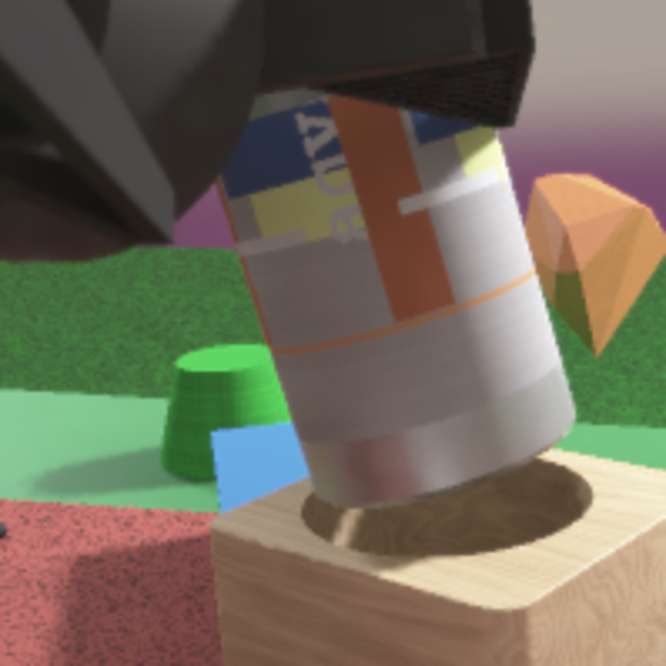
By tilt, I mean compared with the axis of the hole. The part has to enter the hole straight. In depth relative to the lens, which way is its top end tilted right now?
Away from the lens
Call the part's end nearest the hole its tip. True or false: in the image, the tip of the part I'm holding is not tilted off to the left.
True
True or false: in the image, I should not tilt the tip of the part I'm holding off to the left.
False
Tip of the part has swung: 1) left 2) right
2
